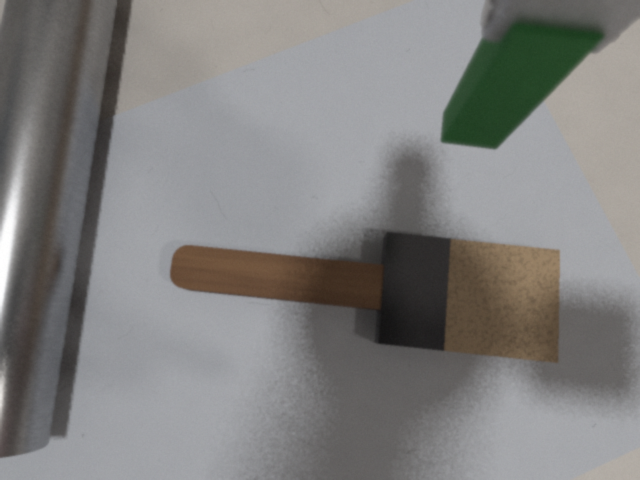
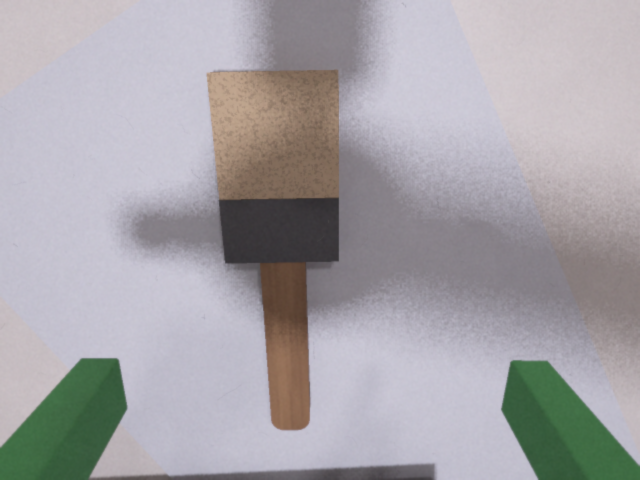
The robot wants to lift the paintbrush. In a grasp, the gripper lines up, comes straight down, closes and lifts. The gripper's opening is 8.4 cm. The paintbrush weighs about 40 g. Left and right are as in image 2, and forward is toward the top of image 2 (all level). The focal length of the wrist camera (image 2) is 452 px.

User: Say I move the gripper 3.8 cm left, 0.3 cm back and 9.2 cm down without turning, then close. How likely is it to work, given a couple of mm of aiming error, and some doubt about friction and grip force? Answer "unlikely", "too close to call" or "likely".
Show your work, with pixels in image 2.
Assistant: Open fingertips: (121, 242) and (325, 243)
Their height above the table: 0.4 cm
Way in: a finger hits the paintbrush at (326, 236).
Answer: unlikely
